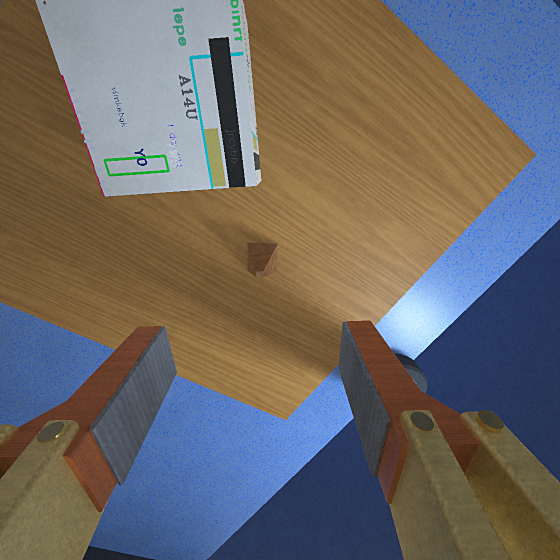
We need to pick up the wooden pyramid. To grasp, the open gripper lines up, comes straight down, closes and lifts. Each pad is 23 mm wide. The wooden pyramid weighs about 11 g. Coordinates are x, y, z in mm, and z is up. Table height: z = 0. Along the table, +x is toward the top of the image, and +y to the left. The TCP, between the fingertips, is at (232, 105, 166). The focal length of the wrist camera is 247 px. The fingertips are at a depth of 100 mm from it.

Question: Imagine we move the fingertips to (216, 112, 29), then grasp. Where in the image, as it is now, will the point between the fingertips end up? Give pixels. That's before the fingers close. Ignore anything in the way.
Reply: (259, 262)

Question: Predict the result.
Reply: It's held firmly, and lifts cleanly.
